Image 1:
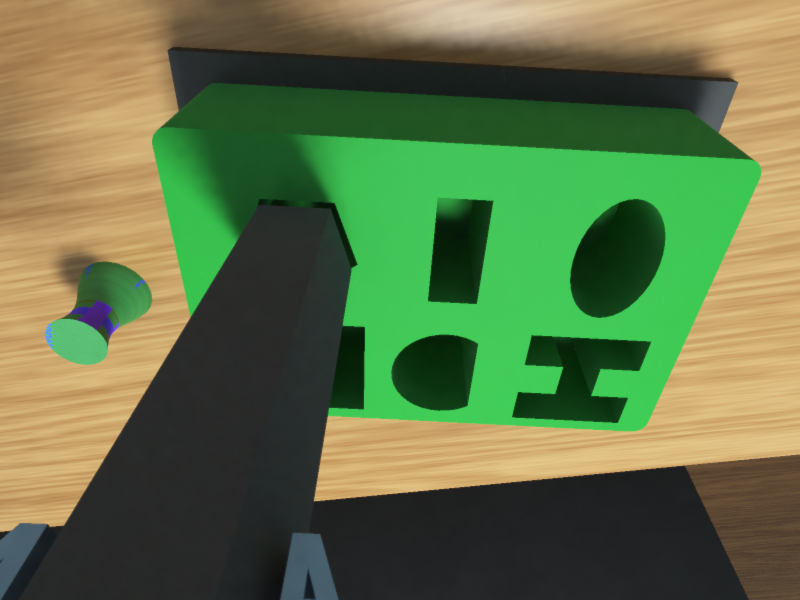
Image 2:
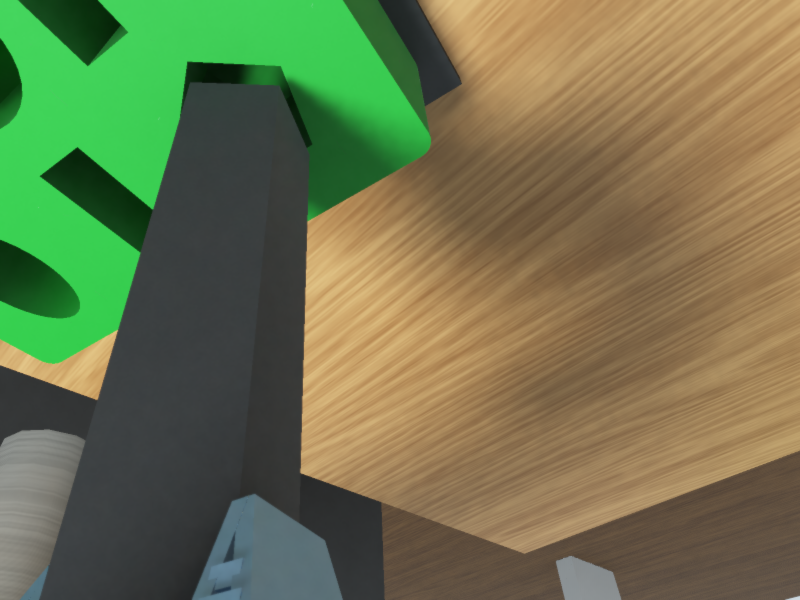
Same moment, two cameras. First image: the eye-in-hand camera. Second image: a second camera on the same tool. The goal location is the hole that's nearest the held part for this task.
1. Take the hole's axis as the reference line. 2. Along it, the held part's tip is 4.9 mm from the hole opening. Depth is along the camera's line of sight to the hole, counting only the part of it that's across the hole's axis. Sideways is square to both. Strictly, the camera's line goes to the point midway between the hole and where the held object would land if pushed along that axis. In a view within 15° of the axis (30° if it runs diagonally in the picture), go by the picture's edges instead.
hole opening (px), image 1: (300, 245)
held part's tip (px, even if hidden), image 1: (297, 249)
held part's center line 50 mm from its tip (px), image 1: (268, 327)
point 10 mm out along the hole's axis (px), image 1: (295, 260)
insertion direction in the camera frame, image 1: [0.03, -0.59, 0.81]
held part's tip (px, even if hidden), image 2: (243, 133)
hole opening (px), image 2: (242, 122)
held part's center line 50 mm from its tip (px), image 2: (224, 251)
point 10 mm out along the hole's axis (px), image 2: (237, 138)
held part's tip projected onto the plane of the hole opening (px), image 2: (245, 125)
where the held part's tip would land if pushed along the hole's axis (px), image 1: (299, 242)
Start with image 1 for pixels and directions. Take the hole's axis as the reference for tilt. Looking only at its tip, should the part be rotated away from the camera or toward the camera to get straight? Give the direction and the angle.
Toward the camera, 5°
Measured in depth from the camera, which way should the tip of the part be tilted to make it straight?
Toward the camera
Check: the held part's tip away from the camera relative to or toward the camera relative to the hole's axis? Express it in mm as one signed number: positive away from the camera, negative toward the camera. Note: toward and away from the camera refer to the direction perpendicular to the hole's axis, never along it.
-1
